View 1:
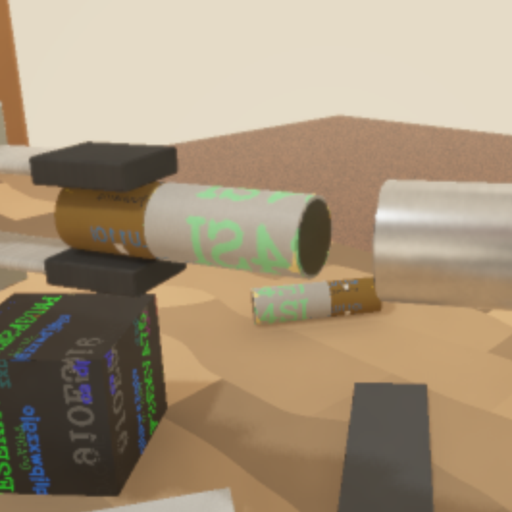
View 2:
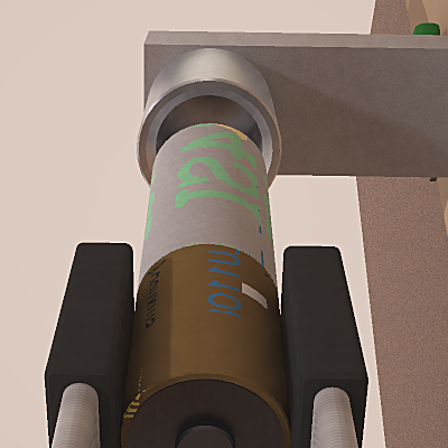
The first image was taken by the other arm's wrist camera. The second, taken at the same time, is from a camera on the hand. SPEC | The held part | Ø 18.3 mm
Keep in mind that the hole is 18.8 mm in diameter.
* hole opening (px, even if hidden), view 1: (384, 240)
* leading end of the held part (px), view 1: (315, 237)
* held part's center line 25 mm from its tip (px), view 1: (216, 226)
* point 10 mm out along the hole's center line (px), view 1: (338, 238)
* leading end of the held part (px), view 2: (209, 175)
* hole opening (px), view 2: (209, 150)
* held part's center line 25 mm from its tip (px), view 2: (208, 253)
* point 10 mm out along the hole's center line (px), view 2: (208, 166)
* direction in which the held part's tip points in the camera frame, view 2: [0.01, -0.47, 0.88]
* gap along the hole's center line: 15 mm
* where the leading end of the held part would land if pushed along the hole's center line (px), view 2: (209, 150)
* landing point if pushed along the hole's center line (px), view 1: (384, 241)
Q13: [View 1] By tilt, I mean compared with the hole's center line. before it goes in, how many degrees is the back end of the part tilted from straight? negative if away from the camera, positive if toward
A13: -9°
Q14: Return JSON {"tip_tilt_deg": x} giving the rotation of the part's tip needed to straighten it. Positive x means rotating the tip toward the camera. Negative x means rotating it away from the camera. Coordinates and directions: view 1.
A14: {"tip_tilt_deg": -9}
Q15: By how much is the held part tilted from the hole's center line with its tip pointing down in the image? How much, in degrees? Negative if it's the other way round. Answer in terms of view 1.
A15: 3
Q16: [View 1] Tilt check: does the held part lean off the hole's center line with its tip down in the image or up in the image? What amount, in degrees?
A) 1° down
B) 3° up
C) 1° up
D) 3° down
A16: D
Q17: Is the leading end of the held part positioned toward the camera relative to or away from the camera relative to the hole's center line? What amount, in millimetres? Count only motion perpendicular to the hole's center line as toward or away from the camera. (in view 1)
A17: 0 mm
